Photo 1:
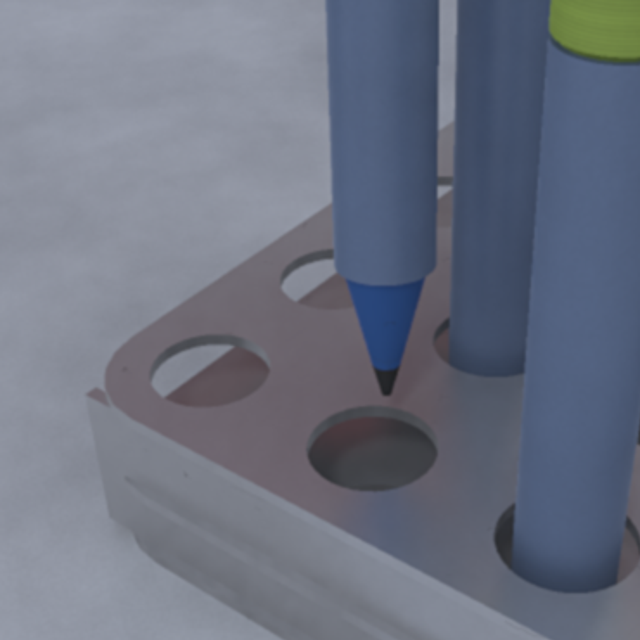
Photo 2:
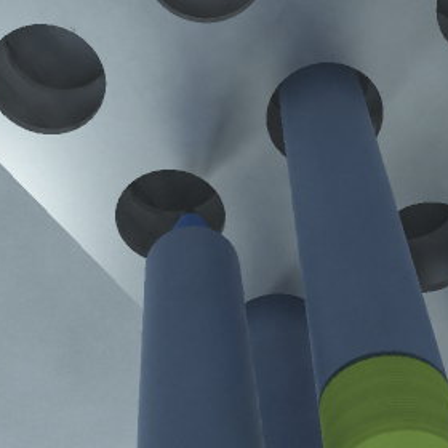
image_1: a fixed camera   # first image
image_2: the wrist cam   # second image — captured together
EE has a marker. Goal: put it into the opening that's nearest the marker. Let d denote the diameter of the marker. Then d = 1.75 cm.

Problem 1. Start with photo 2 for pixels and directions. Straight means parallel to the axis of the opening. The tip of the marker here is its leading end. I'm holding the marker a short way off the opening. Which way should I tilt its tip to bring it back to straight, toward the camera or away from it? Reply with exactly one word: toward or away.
toward

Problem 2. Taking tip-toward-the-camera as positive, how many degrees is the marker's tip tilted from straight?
-7.3 degrees

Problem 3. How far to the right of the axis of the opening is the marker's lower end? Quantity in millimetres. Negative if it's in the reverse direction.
4

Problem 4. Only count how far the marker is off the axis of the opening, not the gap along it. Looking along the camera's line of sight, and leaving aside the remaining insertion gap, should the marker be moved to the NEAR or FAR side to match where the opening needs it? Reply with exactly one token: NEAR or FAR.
FAR

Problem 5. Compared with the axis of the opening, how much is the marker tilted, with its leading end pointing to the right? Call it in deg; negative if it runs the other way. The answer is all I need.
-1.8

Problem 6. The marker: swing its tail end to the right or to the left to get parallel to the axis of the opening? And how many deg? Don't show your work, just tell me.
1.8 deg left
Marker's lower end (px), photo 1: (386, 394)
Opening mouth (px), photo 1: (372, 446)
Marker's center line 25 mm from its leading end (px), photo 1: (385, 268)
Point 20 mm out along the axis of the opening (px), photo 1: (370, 357)
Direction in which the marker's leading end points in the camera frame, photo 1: [0.05, 0.86, 0.51]
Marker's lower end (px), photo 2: (190, 211)
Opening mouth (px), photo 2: (170, 217)
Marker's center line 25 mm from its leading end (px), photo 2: (192, 266)
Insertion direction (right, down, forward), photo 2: [0.00, -0.53, 0.85]
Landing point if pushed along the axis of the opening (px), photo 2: (190, 195)
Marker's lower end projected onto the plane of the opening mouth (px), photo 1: (387, 423)
